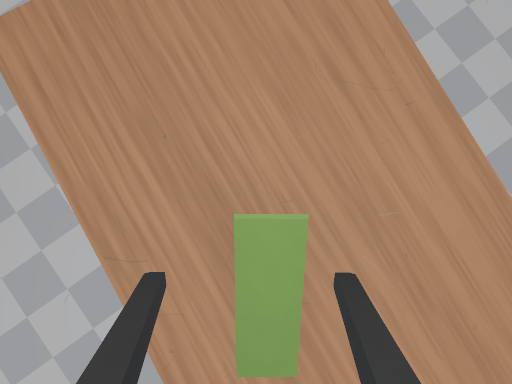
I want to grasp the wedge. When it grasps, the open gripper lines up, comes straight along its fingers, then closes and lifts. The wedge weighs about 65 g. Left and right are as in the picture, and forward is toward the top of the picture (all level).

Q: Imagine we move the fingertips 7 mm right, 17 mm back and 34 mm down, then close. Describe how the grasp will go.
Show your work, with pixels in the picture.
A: Open fingertips: (197, 305) and (333, 306)
Their height above the table: 36 mm
Way in: clear.
Between the pads: nothing. They close 7 mm short of it.
Answer: The fingers miss it, and close on air.

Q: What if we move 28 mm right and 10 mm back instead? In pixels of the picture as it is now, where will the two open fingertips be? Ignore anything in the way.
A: (241, 306) and (409, 306)

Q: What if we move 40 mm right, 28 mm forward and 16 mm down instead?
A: (272, 204) and (419, 205)

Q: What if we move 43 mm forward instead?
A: (168, 163) and (331, 165)

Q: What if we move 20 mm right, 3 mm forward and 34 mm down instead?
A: (225, 261) and (359, 261)

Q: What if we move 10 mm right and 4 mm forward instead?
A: (192, 268) and (359, 269)

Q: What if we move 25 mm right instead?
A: (233, 278) and (400, 278)

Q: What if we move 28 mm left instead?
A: (87, 278) and (257, 279)

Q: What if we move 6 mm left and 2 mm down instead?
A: (149, 277) and (315, 278)
